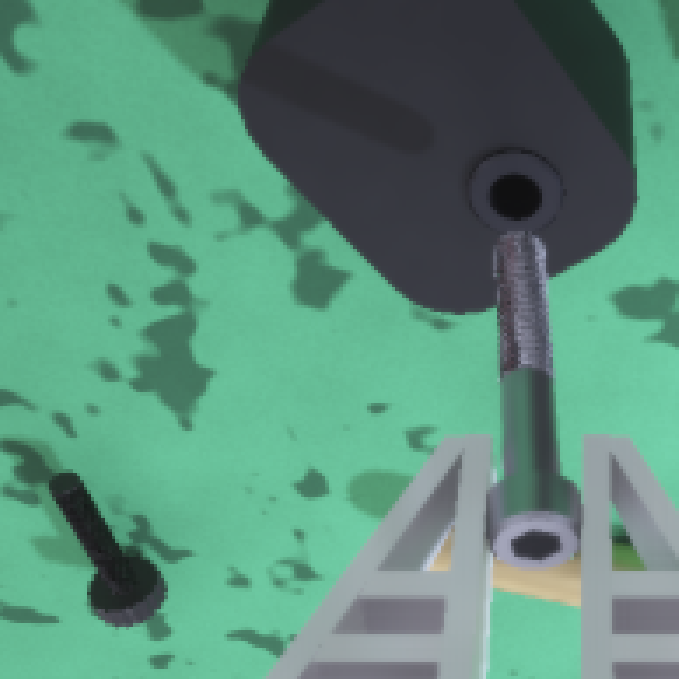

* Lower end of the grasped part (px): (520, 249)
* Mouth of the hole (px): (515, 197)
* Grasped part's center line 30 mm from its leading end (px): (533, 493)
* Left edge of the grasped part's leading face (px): (495, 248)
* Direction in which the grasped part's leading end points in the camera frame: [-0.08, -0.79, 0.61]
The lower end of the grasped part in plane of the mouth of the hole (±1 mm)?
No
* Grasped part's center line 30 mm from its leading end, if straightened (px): (508, 474)
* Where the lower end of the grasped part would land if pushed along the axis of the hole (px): (523, 193)
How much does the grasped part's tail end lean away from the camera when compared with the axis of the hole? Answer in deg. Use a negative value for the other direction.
4
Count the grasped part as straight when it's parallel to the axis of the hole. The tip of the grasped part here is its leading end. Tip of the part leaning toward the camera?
Yes
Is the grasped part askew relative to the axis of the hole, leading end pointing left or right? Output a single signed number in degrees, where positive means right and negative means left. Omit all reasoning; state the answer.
-4
